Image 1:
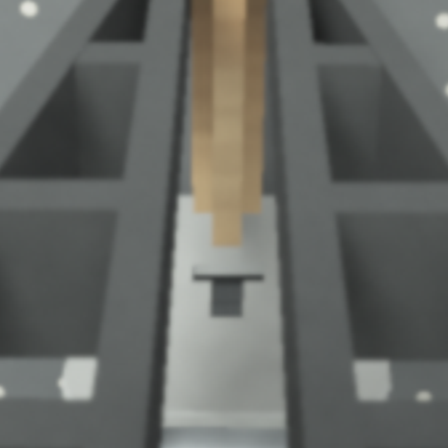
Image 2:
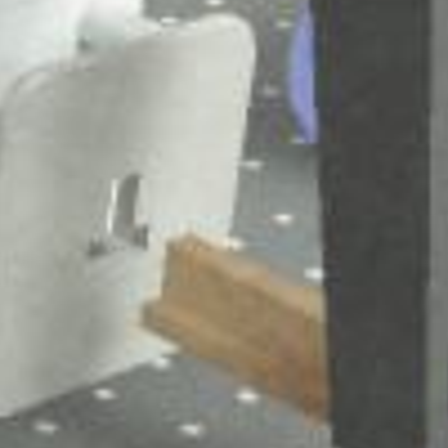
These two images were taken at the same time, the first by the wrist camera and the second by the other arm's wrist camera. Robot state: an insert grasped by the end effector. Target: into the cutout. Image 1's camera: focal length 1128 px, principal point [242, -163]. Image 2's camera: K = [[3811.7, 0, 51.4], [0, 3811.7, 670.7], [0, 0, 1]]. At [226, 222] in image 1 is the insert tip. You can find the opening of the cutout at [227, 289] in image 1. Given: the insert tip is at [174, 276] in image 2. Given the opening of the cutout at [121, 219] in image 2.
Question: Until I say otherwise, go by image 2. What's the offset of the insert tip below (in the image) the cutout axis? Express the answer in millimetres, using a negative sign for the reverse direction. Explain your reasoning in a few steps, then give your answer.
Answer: Tip at [174, 276], cutout at [121, 219]
Gap along the axis ≈ 6.7 mm
Pushed straight in, it lands at [117, 249]
Its miss has a component of 28.4 px down in the image
Scale that way ≈ 11.48 px/mm
Offset = 28.4 / 11.48 = 2.5 mm
Answer: 2.5
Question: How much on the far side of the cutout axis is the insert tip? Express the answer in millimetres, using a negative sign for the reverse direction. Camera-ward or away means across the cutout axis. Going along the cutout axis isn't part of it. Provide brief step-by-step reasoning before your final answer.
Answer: Image 2: tip at [174, 276], cutout at [121, 219]
Image 1: tip at [226, 222], cutout at [227, 289]
Let g be the gap along the axis, d the offset away from image 2's camera, and s the offset downward in image 2
s ≈ 2.5 mm
In image 2 it looks 6.2 mm out along the axis: 0.82 g + 0.58 d = 6.2
In image 1 it looks 0.3 mm across the axis (right is positive): -0.84 d + 0.55 s = 0.3
Solving: g = 6.7 mm, d = 1.3 mm
Answer: 1.3
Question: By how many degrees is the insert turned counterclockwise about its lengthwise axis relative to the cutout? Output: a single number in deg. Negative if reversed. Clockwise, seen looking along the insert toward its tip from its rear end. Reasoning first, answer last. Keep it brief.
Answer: Across its tip, its midline runs from [169, 315] to [178, 237]
Matched to the cutout, that would run from [168, 315] to [179, 236]
So it's rolled about 2° counterclockwise
Answer: 2
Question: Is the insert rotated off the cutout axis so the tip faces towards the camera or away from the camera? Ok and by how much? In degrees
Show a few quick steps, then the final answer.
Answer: If it were straight, the insert would be seen about 56° from end-on
It's seen about 54° from end-on
Its rear end leans 56 - 54 = 2° towards the camera, so its tip points away from the camera
Answer: 2° away
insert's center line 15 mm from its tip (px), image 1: [228, 106]
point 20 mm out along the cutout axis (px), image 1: [220, 136]
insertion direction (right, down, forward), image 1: [0.03, 0.93, 0.36]
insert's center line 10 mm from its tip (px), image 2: [258, 319]
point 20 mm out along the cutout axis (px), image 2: [296, 302]
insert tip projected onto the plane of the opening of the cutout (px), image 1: [228, 271]
